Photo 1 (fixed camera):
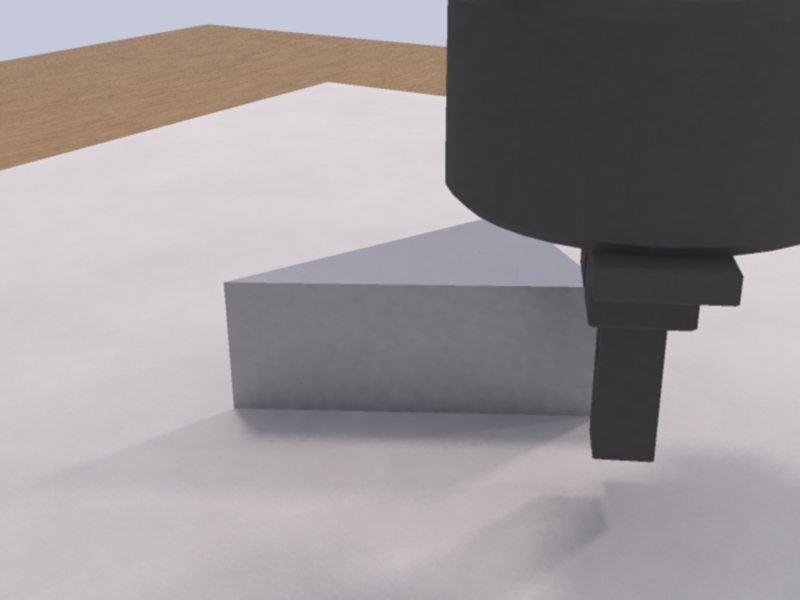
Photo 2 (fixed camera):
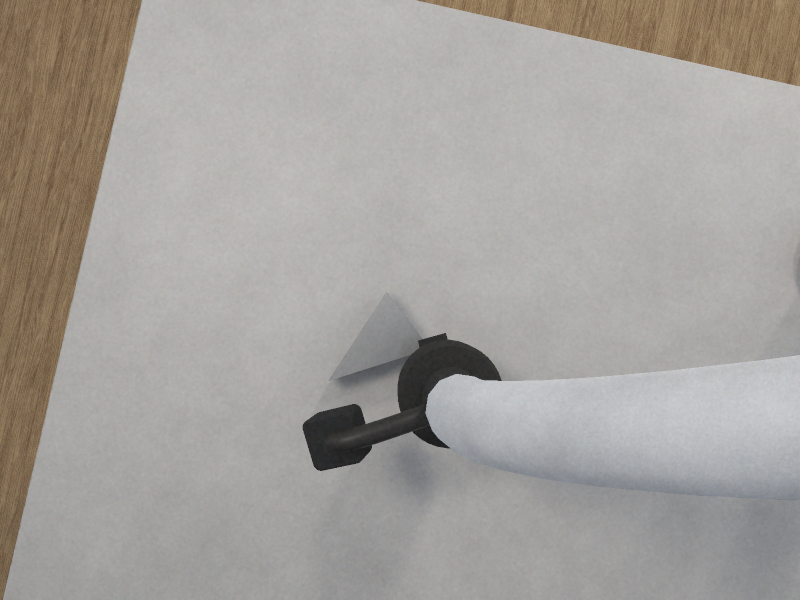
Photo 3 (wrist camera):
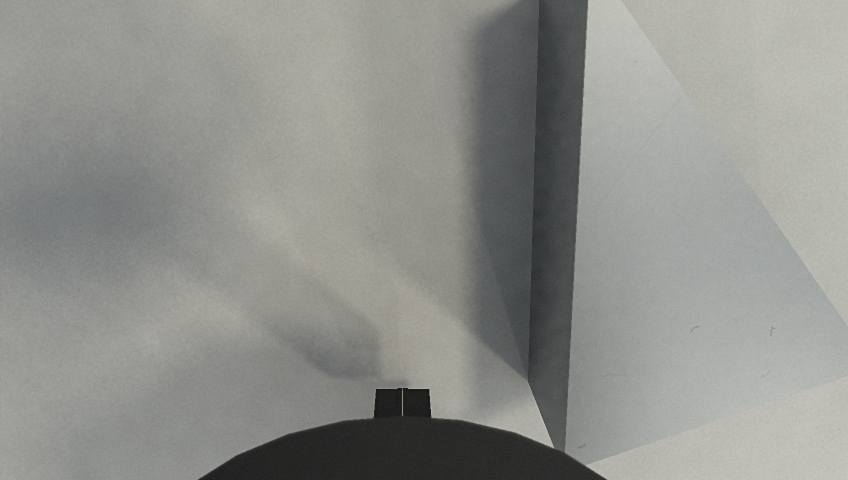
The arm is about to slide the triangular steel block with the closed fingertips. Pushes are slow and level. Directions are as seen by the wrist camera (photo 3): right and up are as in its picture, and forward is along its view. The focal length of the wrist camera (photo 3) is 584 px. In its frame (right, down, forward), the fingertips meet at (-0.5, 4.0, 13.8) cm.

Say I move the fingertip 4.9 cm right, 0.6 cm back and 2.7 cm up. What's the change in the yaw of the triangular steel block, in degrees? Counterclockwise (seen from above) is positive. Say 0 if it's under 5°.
29
